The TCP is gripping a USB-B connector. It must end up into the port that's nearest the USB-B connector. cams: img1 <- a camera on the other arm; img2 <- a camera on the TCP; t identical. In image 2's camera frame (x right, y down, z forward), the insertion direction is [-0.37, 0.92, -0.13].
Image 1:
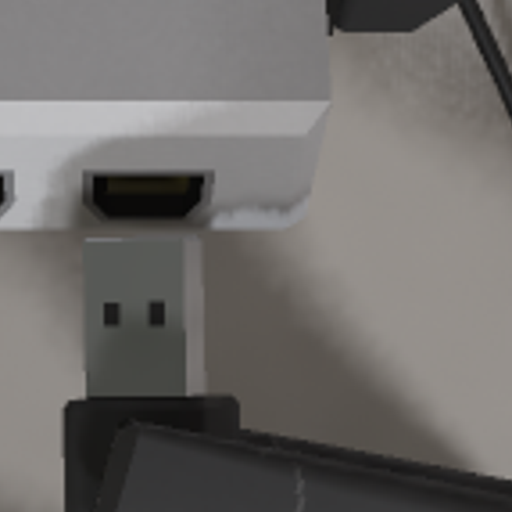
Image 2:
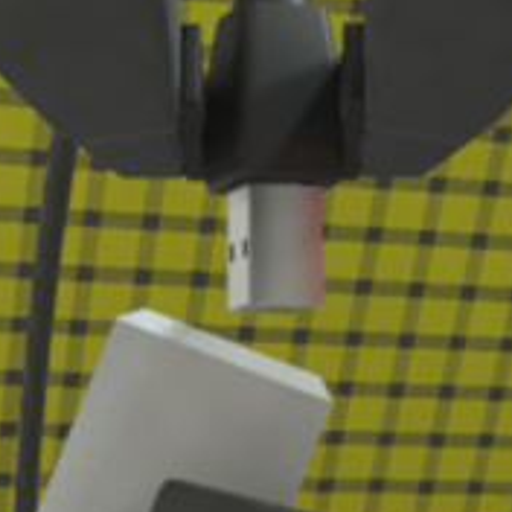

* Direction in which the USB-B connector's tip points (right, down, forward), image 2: [0.00, 0.99, -0.13]
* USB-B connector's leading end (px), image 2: [273, 310]

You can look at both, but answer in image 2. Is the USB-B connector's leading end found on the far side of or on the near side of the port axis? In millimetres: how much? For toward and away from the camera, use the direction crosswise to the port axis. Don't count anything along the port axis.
0 mm
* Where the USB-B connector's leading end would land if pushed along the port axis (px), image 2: [253, 361]

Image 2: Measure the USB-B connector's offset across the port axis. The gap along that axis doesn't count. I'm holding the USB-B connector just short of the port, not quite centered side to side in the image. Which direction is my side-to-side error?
Rightward.

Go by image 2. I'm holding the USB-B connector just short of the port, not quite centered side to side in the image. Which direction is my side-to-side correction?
Leftward.
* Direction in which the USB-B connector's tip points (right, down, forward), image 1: [-0.02, -1.00, 0.09]
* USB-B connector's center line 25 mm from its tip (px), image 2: [272, 60]
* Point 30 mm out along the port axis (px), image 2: [324, 67]
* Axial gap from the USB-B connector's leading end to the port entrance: 5 mm
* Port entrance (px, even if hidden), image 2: [213, 346]
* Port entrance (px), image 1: [147, 196]
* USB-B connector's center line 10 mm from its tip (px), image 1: [151, 371]
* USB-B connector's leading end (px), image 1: [149, 238]

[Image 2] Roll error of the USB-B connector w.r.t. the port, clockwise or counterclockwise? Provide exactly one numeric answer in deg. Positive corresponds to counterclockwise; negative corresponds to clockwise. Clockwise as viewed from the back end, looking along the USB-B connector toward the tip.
22

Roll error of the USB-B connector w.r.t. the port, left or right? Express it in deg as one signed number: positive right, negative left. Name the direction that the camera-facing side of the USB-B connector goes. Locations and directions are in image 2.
22
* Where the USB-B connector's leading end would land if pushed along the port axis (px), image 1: [148, 173]

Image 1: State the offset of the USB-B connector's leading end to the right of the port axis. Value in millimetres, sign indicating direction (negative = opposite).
0
